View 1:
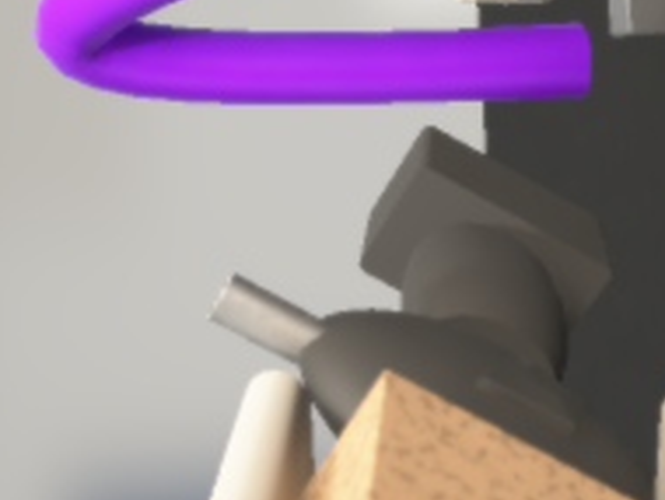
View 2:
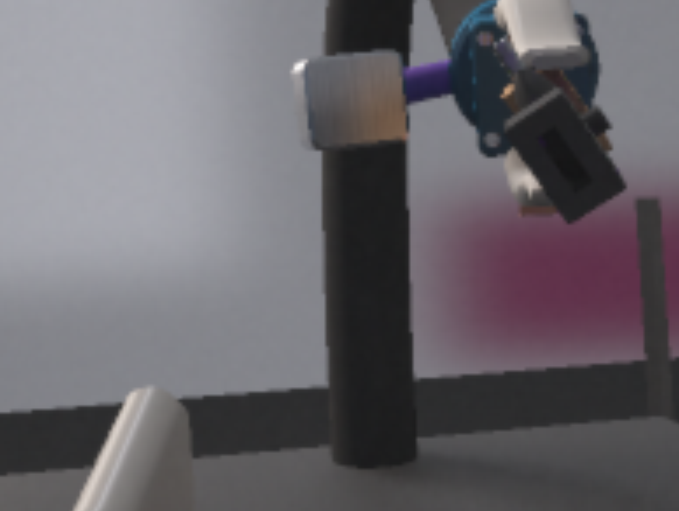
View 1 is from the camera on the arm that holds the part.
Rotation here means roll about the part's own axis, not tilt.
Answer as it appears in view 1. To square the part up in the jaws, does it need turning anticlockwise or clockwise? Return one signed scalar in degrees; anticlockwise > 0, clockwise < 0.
+31
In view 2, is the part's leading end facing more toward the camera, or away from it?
toward
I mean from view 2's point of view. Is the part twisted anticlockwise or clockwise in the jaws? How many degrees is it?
anticlockwise, 31 deg
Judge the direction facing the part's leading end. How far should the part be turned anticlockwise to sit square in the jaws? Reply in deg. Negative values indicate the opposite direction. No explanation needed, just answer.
-31
